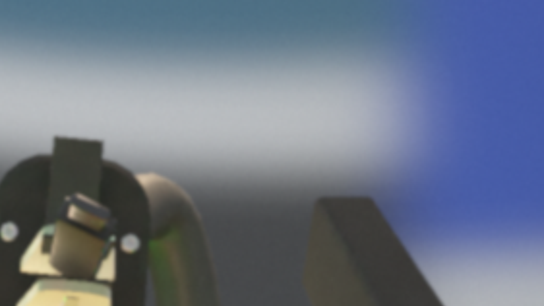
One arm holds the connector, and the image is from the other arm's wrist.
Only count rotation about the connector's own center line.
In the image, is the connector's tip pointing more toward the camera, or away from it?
toward
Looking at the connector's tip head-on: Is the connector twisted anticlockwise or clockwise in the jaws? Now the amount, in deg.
22° clockwise
